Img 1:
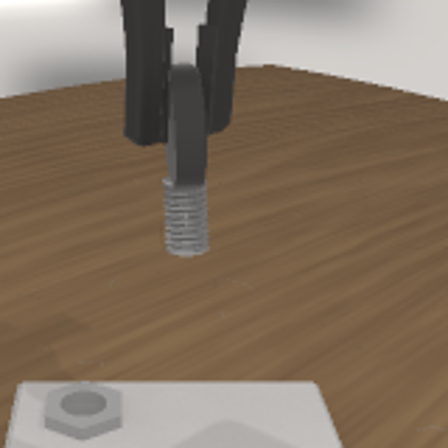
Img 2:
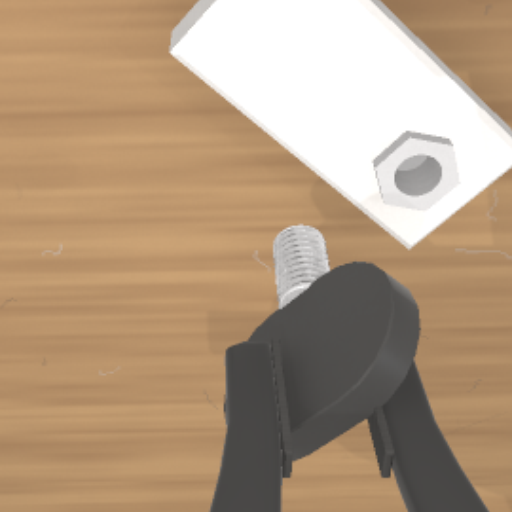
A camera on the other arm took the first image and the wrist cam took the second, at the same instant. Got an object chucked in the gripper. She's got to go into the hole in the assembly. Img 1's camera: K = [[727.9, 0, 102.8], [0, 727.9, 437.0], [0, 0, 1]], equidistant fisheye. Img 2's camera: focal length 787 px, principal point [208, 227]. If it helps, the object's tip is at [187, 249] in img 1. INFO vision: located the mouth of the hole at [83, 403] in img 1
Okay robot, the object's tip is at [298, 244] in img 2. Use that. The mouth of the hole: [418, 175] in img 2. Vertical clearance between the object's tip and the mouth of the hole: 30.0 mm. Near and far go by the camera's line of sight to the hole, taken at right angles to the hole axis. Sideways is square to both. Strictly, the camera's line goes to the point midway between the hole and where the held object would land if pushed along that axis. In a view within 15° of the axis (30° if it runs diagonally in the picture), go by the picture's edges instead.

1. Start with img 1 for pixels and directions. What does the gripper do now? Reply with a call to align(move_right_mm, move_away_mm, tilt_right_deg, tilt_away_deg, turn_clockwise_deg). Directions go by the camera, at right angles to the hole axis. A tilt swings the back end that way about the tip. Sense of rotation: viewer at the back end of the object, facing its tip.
align(-23.2, -18.0, 3, -4, 0)

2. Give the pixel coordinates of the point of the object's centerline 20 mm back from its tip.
[184, 163]

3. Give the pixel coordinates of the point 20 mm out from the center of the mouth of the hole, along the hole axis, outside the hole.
[80, 324]

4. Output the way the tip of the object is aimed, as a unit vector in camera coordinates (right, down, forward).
[0.07, 0.84, 0.53]

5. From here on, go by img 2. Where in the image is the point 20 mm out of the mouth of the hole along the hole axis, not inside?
[440, 225]

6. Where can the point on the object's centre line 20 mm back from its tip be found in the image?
[309, 321]

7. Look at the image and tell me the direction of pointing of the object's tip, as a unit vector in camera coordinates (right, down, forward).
[0.00, -0.63, 0.78]

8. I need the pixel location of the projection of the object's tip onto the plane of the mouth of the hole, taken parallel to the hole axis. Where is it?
[285, 165]

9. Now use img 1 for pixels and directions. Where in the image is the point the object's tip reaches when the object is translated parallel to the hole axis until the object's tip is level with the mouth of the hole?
[182, 363]

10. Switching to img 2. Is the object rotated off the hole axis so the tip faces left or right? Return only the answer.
right
